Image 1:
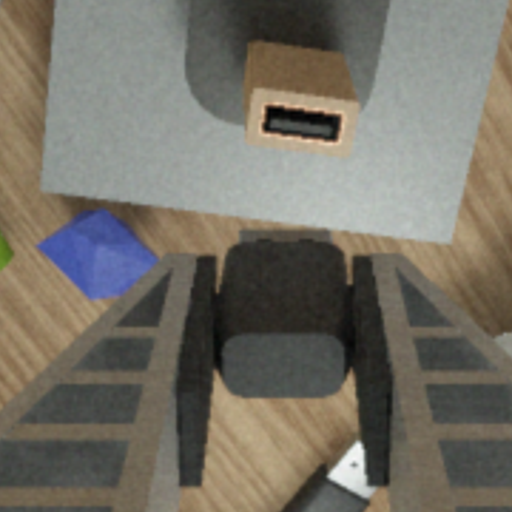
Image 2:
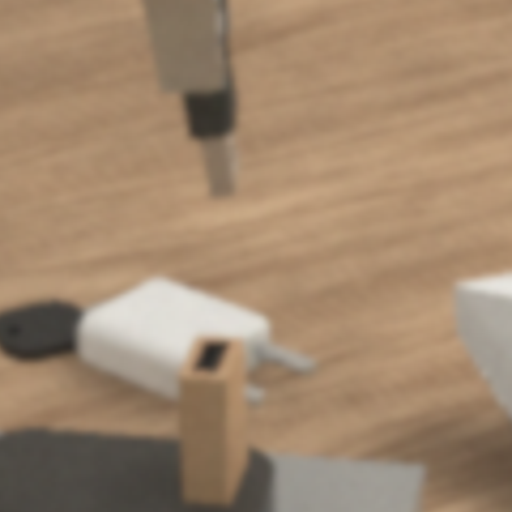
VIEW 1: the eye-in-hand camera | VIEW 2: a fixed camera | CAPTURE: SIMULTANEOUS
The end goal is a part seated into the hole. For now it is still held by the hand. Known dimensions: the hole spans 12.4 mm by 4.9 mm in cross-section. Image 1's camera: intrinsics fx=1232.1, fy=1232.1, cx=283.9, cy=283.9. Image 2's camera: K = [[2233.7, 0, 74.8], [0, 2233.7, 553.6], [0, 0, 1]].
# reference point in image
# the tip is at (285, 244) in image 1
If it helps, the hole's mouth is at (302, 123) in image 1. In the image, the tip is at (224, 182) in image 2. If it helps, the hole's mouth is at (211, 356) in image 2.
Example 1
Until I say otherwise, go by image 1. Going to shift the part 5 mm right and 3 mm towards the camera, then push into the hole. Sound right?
Not yet. Tilt the part's rear end 8° away from the camera, pivoting on its tip. Turn it 9° clockwise, as seen from its rear end. Then make that move, and guide it straight in.
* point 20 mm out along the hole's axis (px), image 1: (310, 169)
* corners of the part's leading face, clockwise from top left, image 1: (239, 228), (331, 228), (331, 260), (239, 260)
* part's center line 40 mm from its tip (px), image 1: (283, 361)
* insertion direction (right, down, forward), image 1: [-0.04, -0.44, 0.89]
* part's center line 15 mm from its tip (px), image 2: (211, 105)
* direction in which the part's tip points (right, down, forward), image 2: [0.20, 0.80, 0.57]
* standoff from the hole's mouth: 37 mm
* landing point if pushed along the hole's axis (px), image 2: (229, 367)
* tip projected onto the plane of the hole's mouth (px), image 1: (274, 146)
